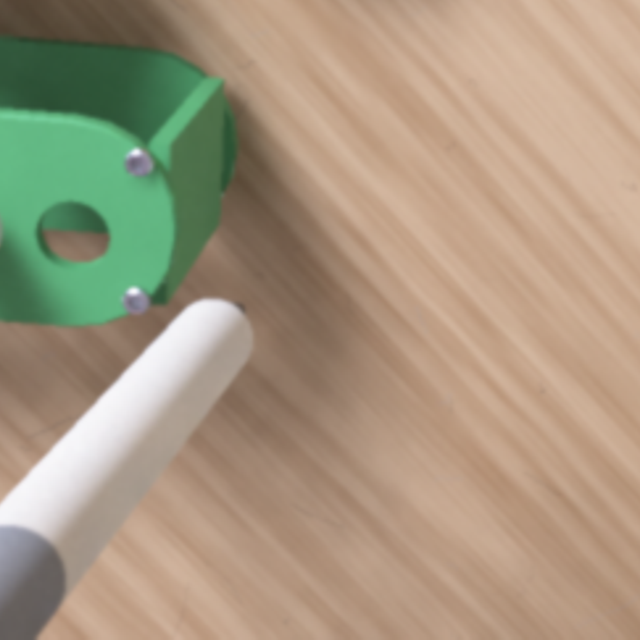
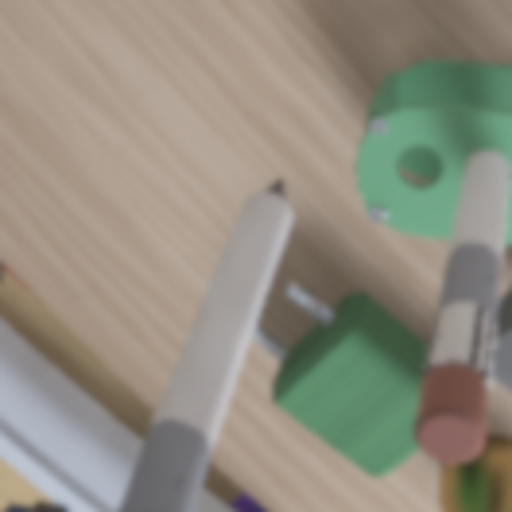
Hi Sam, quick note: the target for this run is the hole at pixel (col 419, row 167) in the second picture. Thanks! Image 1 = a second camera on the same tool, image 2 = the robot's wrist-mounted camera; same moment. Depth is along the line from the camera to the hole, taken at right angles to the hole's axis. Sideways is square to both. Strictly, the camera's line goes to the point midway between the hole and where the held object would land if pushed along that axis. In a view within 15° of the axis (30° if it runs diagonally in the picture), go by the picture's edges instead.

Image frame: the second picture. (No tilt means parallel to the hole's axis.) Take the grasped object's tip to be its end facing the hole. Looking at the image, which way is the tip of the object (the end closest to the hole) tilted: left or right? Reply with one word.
left
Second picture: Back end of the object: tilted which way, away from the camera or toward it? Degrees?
Away from the camera, 7°
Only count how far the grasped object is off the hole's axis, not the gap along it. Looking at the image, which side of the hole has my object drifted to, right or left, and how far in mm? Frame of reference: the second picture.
Left, 26.6 mm
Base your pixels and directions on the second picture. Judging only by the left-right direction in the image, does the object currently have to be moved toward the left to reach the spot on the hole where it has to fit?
No
